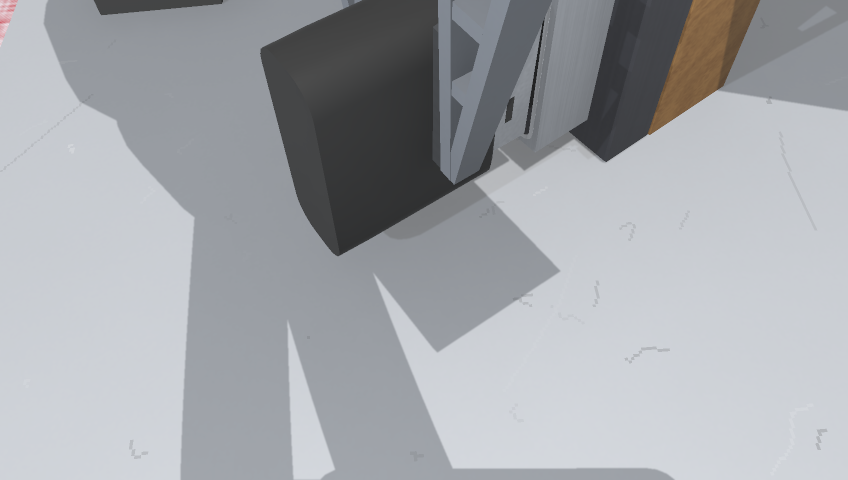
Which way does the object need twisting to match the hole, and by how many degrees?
Counterclockwise, 2°
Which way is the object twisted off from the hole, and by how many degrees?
Clockwise, 2°
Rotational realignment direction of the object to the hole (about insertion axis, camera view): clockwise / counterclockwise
counterclockwise
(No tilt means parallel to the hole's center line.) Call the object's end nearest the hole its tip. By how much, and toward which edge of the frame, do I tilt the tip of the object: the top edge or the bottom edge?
2° toward the top edge
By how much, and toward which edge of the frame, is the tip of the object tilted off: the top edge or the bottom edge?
2° toward the bottom edge
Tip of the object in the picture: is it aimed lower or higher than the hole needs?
lower
